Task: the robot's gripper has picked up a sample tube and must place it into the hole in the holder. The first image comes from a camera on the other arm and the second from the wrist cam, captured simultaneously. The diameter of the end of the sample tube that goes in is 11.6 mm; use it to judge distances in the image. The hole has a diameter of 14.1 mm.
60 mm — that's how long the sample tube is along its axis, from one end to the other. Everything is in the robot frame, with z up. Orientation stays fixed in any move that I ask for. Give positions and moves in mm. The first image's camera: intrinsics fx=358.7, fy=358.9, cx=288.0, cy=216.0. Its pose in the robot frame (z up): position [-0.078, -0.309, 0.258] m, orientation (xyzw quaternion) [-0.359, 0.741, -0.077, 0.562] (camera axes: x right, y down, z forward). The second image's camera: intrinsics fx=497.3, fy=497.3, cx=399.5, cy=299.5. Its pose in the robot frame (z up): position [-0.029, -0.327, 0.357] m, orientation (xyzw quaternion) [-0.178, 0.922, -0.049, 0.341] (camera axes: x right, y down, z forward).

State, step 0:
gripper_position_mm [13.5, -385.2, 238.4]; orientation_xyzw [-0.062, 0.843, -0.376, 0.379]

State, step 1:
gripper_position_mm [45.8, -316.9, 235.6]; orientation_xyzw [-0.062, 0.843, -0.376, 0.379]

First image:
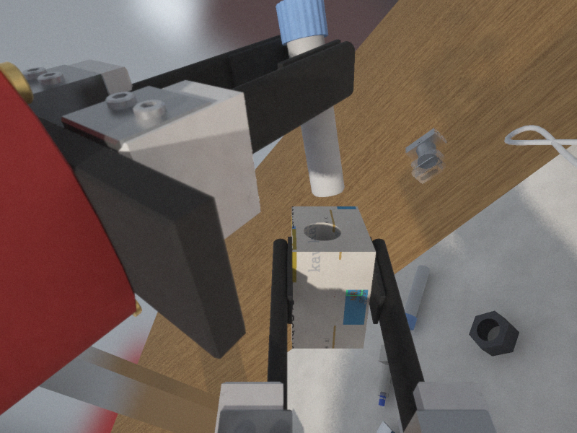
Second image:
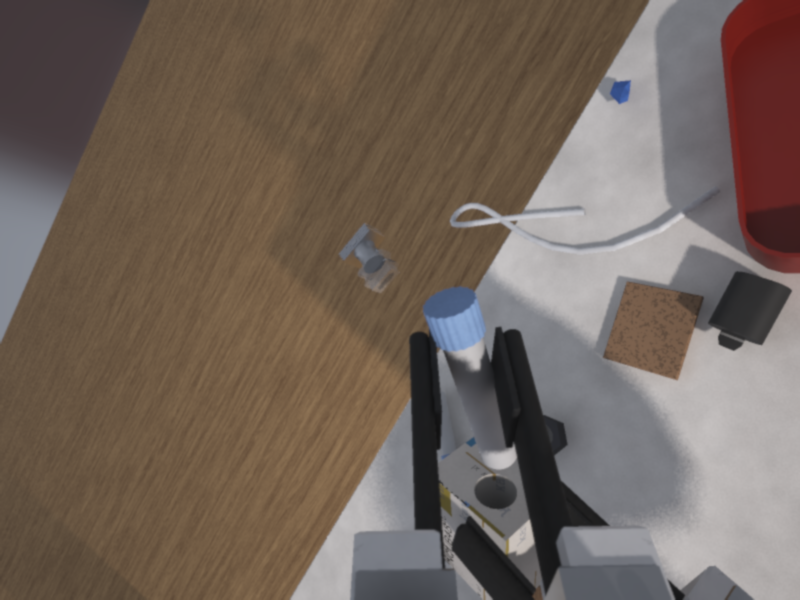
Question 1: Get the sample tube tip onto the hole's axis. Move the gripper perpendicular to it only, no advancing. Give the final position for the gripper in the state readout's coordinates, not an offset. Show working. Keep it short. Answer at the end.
Now at [45.8, -316.9, 235.6]
Move by [0.9, 0.8, 1.0]
x: 45.8 + 0.9 = 46.7
y: -316.9 + 0.8 = -316.1
z: 235.6 + 1.0 = 236.6
So: [46.7, -316.1, 236.6]

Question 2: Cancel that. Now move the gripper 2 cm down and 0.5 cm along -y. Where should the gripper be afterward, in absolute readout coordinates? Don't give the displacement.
[45.8, -321.9, 215.6]
